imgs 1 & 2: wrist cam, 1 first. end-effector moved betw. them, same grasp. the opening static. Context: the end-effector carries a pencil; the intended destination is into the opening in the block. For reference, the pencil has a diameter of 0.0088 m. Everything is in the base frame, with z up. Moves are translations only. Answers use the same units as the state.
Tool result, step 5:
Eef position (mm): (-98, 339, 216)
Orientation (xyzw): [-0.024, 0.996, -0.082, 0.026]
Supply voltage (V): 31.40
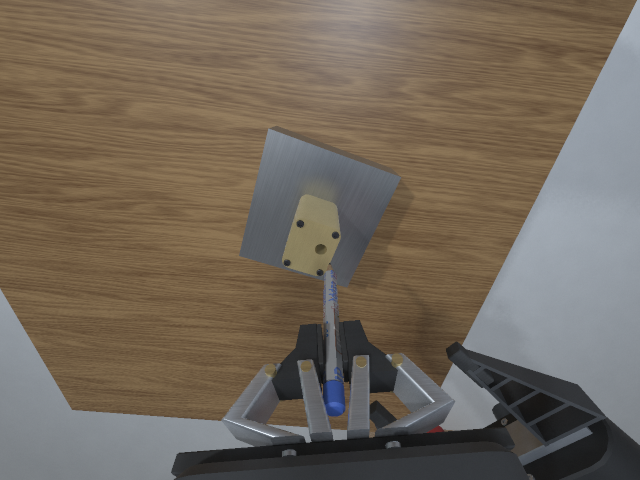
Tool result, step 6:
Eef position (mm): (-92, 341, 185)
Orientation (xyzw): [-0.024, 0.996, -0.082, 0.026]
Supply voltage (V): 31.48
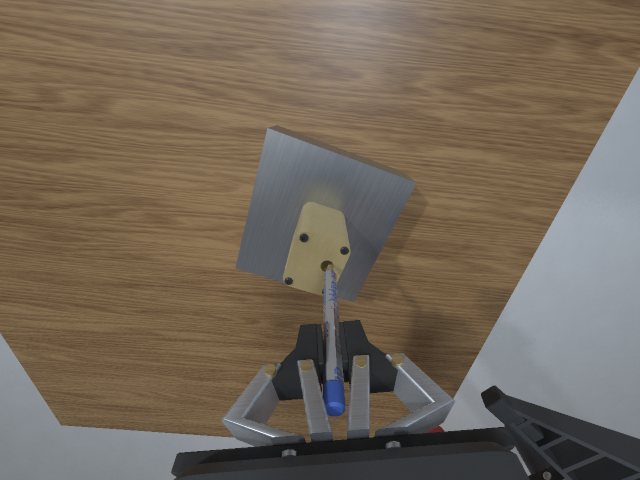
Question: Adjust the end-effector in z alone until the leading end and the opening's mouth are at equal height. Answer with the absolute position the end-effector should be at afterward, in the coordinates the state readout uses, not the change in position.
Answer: (-92, 341, 182)
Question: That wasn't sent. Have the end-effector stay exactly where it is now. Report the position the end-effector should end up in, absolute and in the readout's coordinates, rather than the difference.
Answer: (-92, 341, 185)
